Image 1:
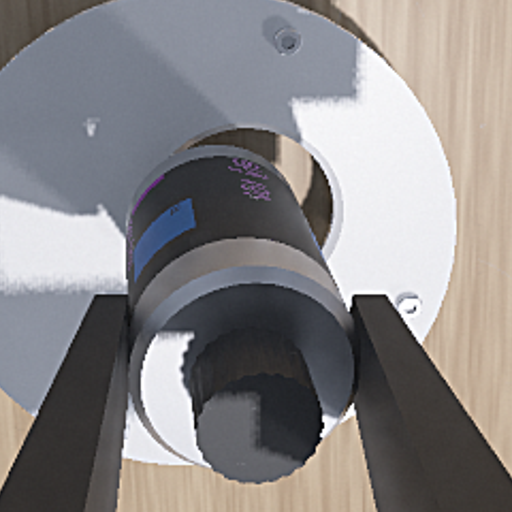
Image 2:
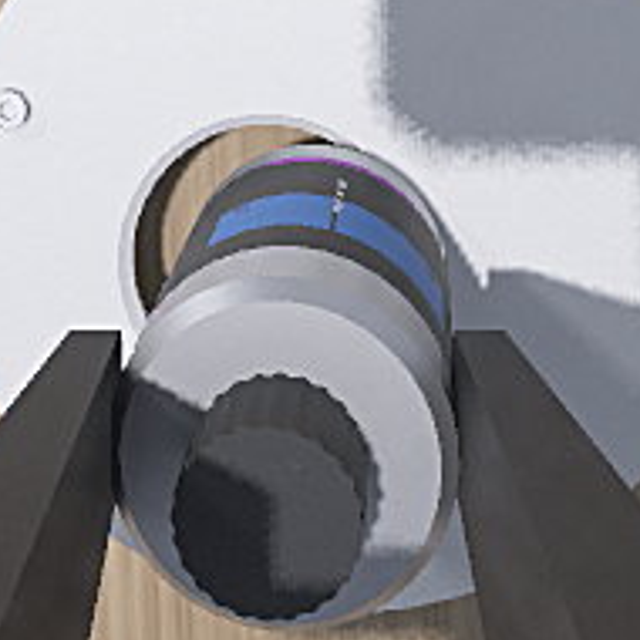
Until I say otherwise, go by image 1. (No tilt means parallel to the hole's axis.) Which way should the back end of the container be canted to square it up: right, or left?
It should be canted left.
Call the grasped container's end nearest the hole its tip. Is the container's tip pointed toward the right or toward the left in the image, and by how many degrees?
Toward the left, 4°
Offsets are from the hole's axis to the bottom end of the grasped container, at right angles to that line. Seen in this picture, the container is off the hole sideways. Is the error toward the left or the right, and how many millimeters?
Toward the left, 7.8 mm
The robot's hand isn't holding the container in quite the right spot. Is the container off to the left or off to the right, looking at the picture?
It's off to the left.
